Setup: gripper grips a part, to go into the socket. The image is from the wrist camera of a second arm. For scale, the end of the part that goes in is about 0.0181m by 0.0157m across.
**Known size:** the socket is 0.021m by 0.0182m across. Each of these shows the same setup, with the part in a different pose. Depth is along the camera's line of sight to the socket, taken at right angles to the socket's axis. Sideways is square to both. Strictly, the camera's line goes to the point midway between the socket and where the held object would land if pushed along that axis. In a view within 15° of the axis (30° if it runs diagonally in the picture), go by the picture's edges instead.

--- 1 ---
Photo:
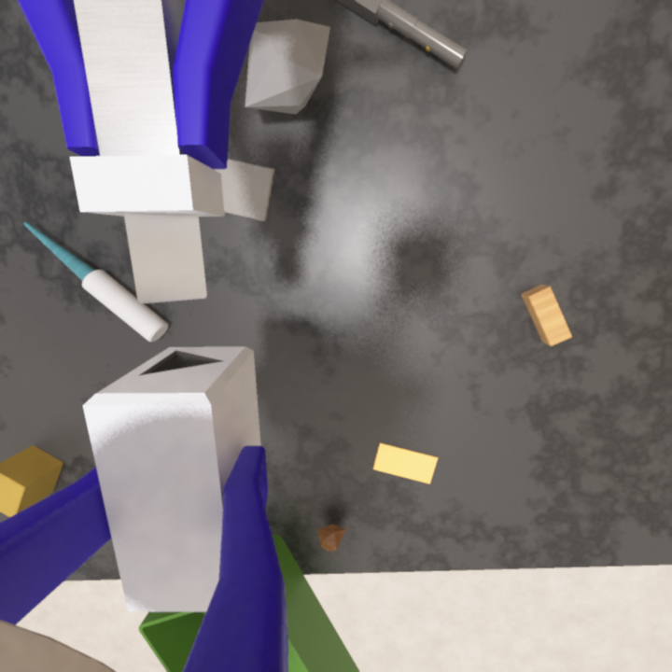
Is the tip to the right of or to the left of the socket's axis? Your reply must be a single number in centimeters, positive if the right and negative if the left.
0.00
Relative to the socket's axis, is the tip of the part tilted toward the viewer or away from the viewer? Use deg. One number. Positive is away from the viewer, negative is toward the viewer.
0
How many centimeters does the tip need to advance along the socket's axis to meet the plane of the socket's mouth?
1.99 cm

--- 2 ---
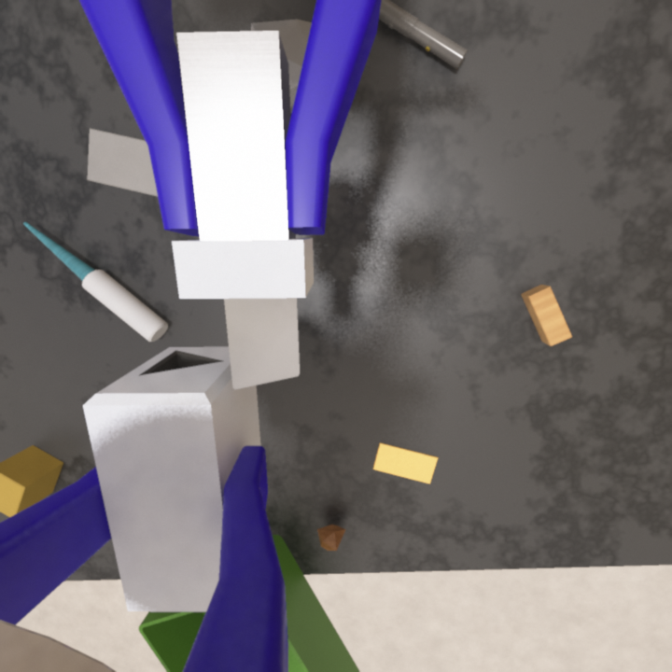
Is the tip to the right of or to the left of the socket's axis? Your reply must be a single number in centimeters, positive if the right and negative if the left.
2.19
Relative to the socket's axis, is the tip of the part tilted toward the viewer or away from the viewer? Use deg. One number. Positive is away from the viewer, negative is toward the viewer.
1
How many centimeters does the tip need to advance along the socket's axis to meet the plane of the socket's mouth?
0.03 cm

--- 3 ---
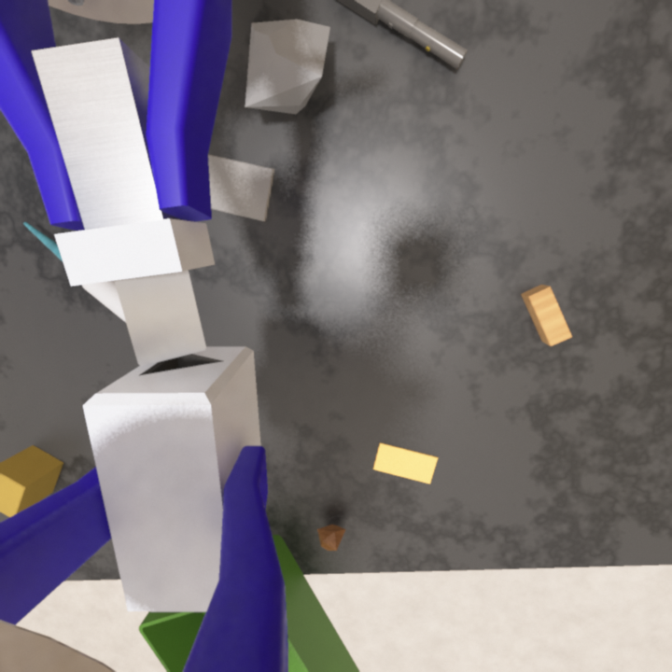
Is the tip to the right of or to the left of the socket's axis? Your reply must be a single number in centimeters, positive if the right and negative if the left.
-0.21
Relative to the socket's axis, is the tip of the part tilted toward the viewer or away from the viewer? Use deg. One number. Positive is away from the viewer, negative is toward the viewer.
-3
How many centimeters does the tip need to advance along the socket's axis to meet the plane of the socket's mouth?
0.39 cm

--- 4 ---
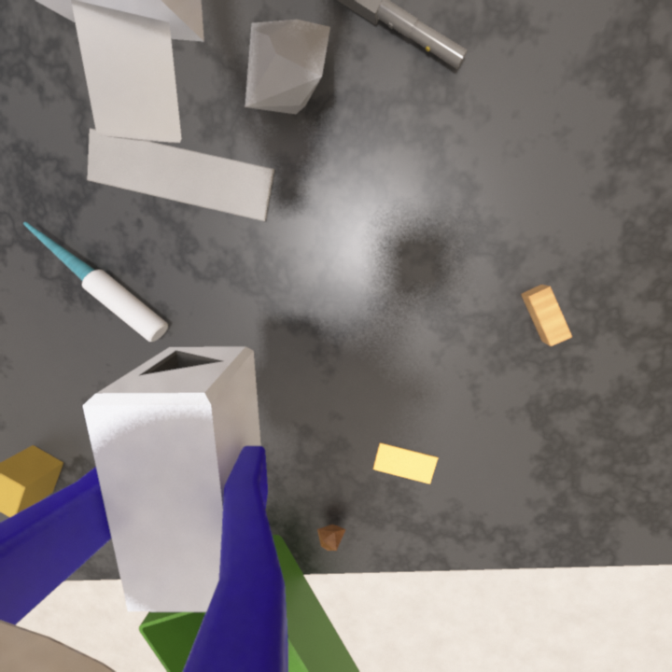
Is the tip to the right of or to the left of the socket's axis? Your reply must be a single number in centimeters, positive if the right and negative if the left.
-0.26
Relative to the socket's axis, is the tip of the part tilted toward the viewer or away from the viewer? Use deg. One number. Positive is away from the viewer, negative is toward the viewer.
11
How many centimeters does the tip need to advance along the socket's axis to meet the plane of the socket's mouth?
6.12 cm

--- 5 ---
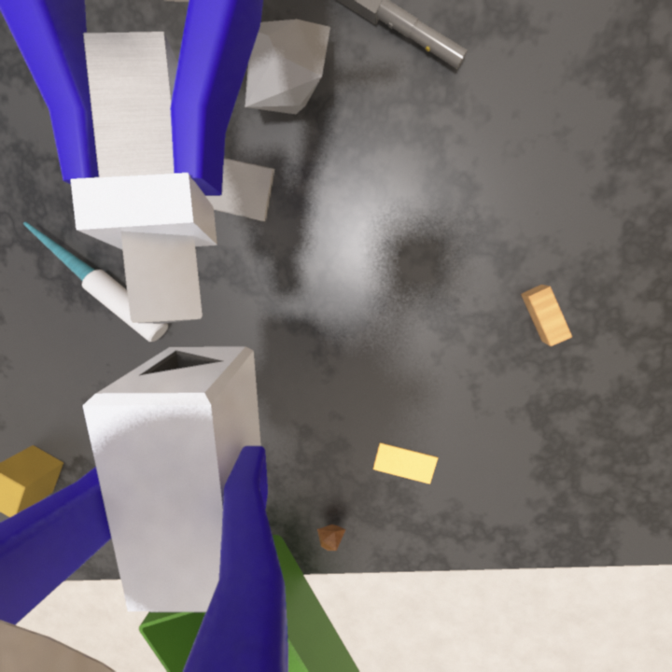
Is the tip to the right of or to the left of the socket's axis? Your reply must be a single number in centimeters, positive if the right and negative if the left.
-0.28
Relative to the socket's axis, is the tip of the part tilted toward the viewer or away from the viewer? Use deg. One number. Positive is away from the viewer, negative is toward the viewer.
-14
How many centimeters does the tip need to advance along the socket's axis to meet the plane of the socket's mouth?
1.41 cm

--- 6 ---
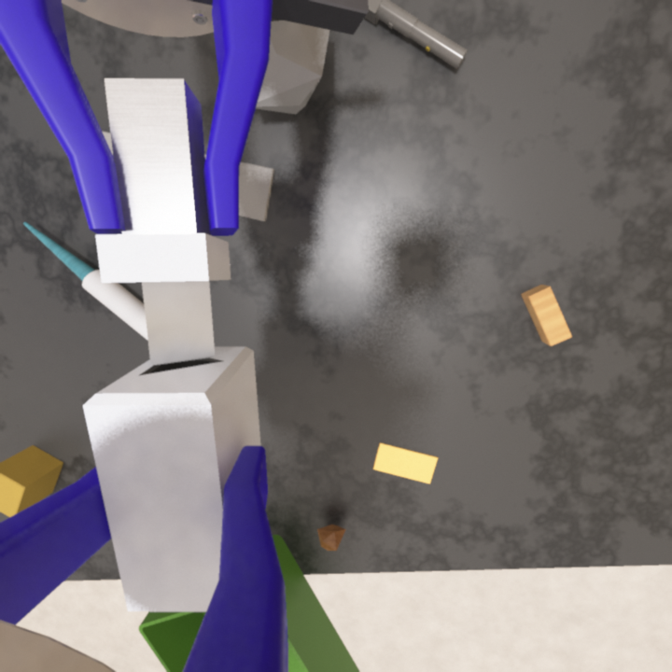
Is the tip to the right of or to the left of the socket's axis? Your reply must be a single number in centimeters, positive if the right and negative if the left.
0.02
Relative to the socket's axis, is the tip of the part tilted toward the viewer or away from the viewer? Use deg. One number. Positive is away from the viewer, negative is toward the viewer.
-5
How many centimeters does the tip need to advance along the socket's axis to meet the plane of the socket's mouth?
0.10 cm

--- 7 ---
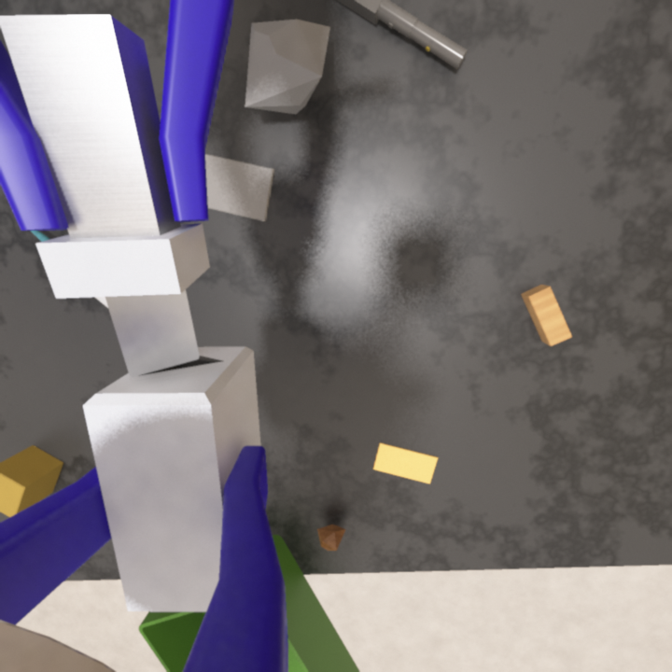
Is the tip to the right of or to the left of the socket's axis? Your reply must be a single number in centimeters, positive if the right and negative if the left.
-0.47
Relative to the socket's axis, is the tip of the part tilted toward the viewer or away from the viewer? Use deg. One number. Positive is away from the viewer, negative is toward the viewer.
9
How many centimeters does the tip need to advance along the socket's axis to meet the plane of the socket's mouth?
0.30 cm
